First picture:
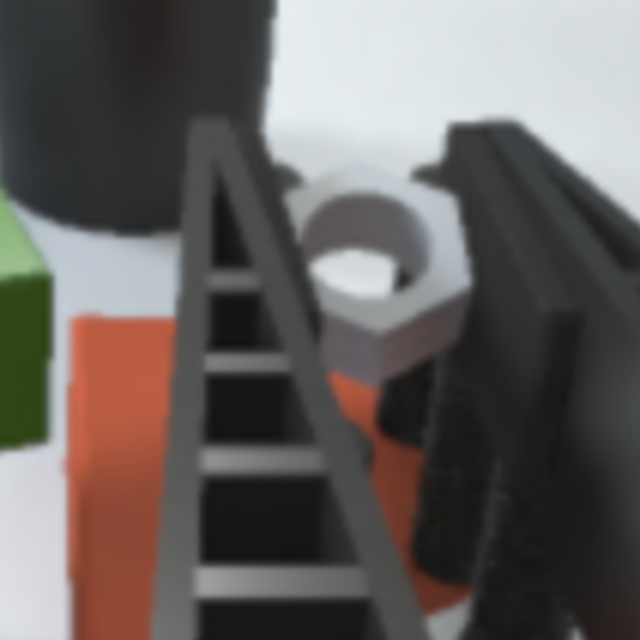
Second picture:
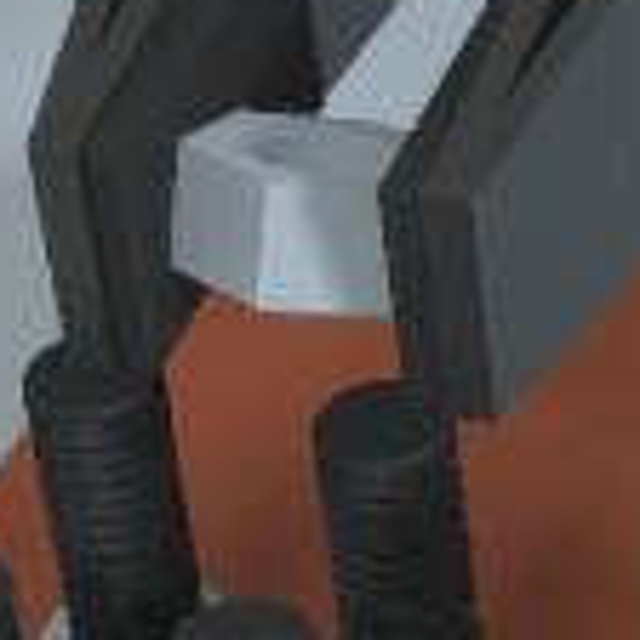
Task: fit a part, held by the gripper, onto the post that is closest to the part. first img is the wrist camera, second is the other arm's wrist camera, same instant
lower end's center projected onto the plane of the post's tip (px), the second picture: (334, 438)
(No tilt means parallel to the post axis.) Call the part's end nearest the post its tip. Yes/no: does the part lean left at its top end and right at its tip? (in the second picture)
no
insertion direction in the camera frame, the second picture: [0.05, 0.75, 0.66]
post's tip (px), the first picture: (320, 439)
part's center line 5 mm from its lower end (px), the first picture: (365, 258)
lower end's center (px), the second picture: (311, 277)
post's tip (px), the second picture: (383, 420)
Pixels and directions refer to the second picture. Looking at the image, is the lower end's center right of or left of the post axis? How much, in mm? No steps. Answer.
left, 3 mm
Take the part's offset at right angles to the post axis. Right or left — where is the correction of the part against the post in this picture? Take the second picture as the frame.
Right
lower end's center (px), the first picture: (358, 301)
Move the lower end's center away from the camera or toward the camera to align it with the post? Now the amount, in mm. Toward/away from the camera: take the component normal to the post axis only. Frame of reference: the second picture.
away, 1 mm
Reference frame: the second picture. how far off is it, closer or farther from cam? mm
closer, 1 mm
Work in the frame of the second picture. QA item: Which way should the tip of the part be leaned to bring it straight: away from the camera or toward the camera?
The tip should be leaned 17.5° away from the camera.
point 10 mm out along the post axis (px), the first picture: (334, 324)
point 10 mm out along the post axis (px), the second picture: (363, 268)
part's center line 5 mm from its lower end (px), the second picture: (321, 184)
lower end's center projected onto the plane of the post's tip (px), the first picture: (342, 422)
